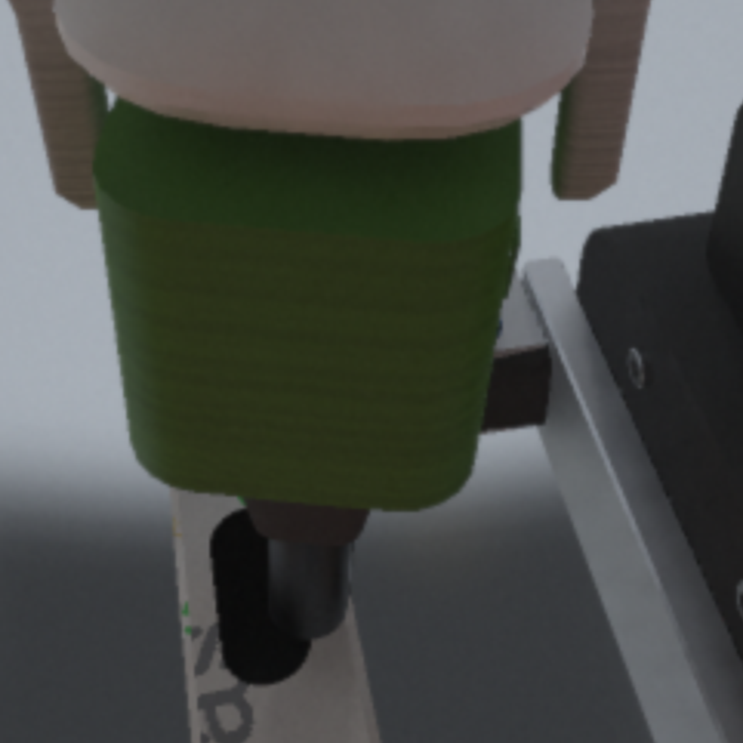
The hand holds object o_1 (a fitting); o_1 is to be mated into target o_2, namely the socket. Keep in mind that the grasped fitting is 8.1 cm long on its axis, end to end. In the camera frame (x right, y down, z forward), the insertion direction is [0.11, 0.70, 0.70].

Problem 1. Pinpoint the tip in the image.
(315,556)
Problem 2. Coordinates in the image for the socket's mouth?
(258,590)
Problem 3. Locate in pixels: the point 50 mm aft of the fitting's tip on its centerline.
(324,218)
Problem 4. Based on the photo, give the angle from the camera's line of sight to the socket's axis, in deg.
33.5 degrees
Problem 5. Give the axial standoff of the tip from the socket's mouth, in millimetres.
3.0 mm
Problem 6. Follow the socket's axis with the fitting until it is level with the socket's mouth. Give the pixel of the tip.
(318,570)
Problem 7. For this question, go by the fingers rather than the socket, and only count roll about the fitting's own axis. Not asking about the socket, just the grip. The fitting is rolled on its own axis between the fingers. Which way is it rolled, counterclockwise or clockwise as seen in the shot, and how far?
Clockwise, 6.3°
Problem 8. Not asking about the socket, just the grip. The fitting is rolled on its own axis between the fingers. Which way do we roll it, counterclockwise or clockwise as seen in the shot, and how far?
Counterclockwise, 6.3°
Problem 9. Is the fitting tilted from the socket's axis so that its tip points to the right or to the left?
left
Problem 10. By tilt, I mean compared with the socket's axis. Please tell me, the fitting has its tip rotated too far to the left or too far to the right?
Too far to the left.
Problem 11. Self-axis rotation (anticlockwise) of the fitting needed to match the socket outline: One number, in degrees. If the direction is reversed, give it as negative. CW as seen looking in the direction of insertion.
15.2
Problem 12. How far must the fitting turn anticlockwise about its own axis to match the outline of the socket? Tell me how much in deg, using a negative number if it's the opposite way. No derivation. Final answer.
15.2
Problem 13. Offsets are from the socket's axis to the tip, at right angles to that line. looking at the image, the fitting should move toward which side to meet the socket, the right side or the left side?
the left side
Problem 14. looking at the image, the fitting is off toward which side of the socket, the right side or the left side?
the right side
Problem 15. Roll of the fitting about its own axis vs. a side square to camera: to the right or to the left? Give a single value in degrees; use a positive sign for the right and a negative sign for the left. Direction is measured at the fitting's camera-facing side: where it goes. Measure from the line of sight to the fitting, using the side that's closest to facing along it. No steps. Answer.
-4.9
